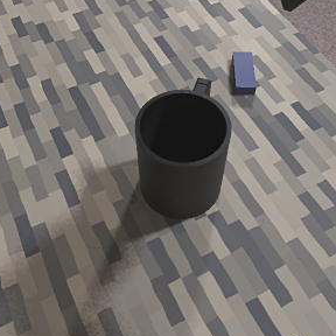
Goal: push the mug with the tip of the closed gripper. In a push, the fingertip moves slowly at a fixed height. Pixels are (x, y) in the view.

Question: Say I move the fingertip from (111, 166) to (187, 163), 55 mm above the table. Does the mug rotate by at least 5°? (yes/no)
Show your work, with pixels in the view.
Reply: In the view, it goes mostly right.
The center of mass is at (183, 154). Projected to the push's height, it's at (184, 139).
The push's line passes below the center of mass.
Pushing right, below the center of mass, turns it counterclockwise.
Answer: yes
